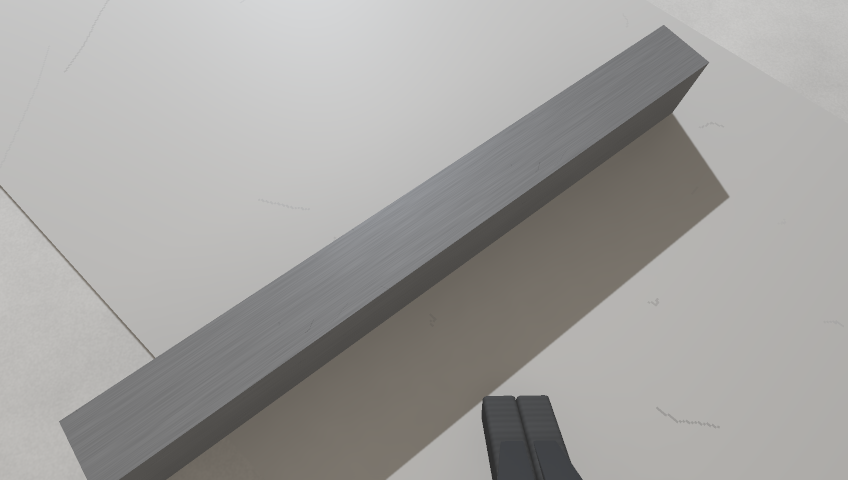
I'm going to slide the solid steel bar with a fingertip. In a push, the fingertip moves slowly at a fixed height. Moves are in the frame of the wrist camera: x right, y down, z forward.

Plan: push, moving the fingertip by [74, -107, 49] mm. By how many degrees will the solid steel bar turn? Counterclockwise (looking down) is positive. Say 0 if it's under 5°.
0

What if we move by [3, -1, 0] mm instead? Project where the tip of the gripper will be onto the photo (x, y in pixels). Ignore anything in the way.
[527, 402]

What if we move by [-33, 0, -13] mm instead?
[385, 422]

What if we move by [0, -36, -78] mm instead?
[622, 311]

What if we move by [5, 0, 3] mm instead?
[530, 403]
